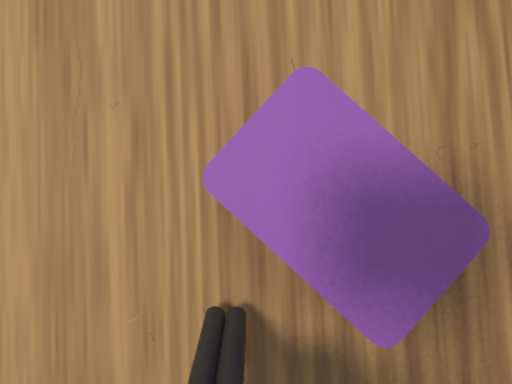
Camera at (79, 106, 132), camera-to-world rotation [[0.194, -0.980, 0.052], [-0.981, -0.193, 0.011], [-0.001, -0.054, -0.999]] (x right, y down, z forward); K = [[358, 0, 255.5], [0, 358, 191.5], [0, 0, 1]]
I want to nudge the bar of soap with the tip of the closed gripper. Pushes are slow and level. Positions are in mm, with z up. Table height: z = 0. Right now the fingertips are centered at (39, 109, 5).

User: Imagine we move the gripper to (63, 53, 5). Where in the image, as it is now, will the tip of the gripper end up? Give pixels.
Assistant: (395, 284)

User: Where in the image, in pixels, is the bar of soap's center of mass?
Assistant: (337, 204)

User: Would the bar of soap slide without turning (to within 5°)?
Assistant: No.
